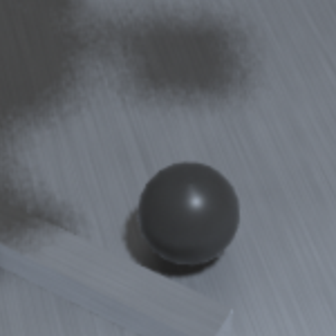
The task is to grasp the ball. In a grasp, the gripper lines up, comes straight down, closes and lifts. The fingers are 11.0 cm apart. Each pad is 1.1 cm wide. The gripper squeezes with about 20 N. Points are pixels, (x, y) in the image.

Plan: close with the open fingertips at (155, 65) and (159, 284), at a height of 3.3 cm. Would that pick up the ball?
No
